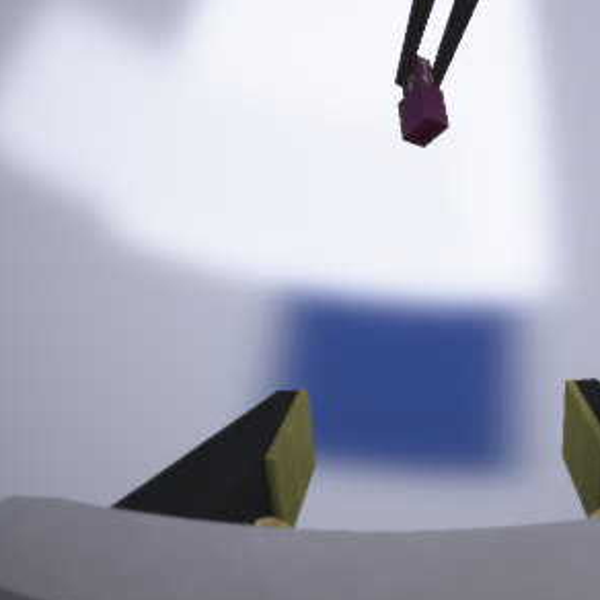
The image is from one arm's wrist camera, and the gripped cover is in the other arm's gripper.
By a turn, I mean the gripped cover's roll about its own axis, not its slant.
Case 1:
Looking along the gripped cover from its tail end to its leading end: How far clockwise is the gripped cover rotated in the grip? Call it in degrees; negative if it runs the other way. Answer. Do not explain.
-12
